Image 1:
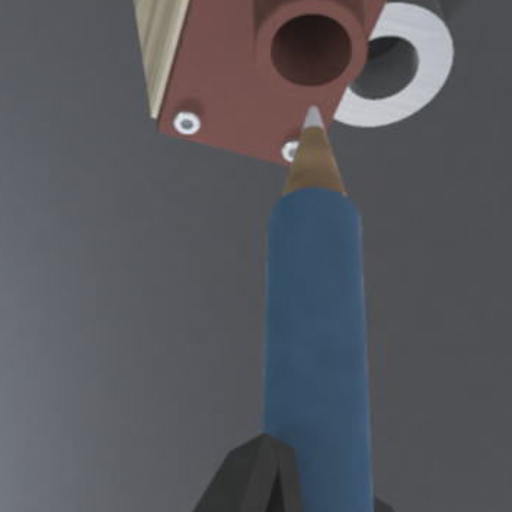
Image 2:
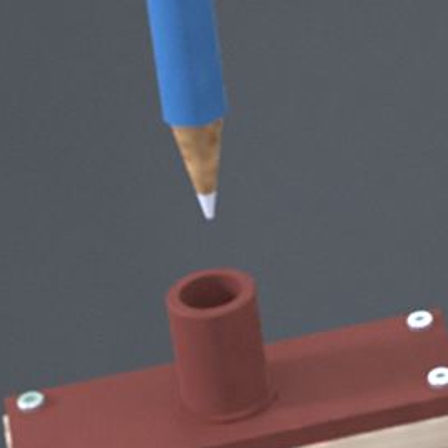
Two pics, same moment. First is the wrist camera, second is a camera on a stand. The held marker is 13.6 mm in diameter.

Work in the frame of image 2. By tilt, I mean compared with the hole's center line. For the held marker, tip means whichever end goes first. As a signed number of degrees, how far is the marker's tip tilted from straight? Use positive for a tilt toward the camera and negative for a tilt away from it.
+3°
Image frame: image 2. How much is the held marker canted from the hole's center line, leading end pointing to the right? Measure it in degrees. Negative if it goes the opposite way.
-1
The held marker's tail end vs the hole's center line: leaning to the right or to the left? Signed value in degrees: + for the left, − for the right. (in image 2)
-1
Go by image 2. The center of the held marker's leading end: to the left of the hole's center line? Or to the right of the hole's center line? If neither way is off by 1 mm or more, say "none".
Right
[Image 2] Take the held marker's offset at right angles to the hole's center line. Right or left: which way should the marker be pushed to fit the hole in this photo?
It should be pushed to the left.
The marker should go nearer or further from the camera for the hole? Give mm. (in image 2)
Nearer, 1.4 mm.
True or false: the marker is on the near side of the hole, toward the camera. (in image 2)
False
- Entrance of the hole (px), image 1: (311, 51)
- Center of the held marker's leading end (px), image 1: (313, 110)
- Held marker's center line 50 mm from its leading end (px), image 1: (315, 356)
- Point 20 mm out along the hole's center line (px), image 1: (316, 132)
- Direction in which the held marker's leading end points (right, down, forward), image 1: [-0.01, -0.86, 0.51]
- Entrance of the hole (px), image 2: (210, 291)
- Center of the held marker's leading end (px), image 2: (209, 216)
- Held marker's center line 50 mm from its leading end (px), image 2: (181, 9)
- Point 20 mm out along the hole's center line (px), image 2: (198, 214)
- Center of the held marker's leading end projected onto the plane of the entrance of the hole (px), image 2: (220, 286)
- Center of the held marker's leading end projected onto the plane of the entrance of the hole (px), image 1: (308, 37)
